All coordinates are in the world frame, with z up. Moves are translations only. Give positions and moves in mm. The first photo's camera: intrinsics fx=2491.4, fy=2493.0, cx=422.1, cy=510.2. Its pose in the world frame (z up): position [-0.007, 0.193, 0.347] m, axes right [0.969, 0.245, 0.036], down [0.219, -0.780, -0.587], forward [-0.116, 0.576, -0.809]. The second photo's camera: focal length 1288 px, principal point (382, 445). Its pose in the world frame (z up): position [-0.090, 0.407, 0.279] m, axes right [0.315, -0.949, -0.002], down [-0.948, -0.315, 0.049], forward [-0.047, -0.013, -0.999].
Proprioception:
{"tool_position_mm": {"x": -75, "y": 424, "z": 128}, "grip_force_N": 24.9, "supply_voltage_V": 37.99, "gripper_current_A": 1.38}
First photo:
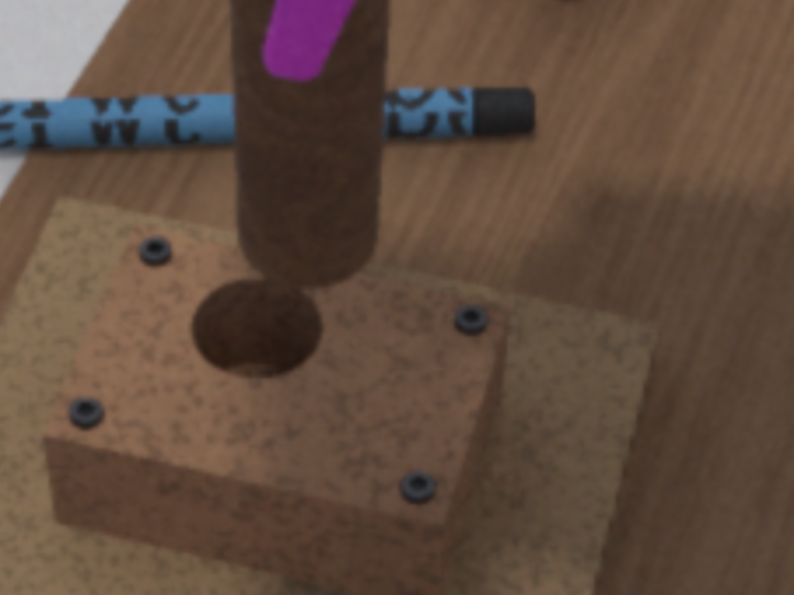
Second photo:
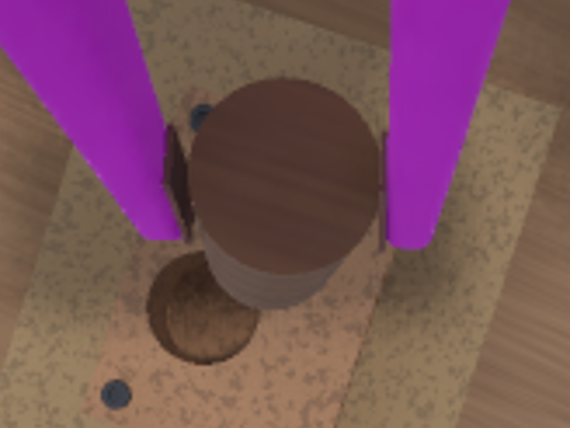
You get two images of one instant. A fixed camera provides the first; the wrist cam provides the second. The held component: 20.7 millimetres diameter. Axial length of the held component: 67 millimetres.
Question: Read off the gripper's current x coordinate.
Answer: -75
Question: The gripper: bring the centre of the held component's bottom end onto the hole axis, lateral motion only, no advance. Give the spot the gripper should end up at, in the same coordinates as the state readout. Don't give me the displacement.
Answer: {"x": -87, "y": 437, "z": 128}
